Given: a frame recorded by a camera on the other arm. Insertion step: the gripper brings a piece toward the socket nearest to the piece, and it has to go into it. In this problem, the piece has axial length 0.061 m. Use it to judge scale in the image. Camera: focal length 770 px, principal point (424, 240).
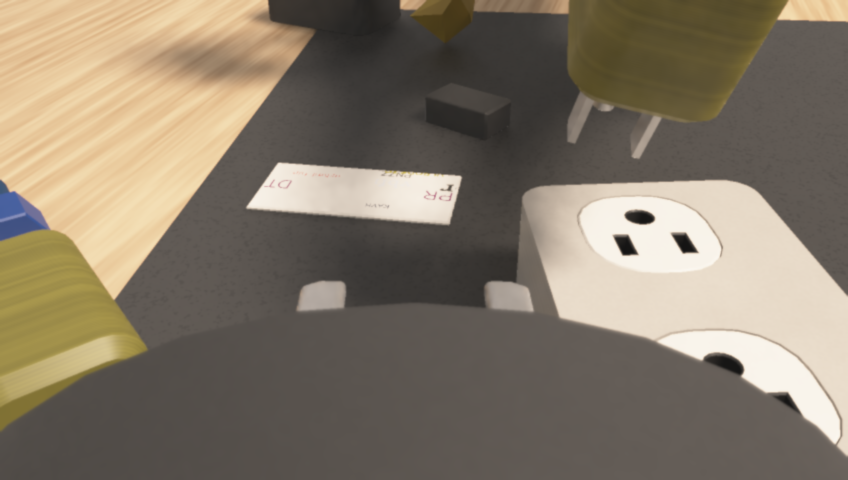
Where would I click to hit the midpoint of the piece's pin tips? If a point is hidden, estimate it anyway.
(601, 123)
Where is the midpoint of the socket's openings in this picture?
(647, 230)
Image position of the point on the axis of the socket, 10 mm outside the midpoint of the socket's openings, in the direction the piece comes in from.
(654, 190)
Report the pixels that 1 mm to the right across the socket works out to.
4.8
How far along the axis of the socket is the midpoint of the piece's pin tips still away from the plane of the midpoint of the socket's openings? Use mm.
26.2 mm
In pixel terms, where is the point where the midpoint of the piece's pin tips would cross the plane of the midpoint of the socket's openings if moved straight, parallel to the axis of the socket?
(587, 235)
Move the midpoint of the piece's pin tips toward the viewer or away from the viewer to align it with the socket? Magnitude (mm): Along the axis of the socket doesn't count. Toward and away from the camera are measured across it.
Away, 5.5 mm
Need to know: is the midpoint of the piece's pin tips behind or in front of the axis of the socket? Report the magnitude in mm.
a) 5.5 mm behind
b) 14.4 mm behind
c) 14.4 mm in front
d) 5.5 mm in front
d
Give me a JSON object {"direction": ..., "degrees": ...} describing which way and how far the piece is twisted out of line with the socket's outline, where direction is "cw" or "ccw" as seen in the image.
{"direction": "cw", "degrees": 9.5}
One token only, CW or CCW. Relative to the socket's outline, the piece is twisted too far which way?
CW
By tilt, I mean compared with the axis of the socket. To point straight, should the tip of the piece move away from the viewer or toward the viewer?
toward
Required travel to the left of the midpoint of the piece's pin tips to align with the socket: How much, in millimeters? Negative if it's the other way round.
-12.3
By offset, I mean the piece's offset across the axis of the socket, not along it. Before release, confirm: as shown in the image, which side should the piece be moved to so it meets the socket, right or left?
Right
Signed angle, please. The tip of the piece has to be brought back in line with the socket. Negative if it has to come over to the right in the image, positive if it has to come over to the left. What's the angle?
-15.3°
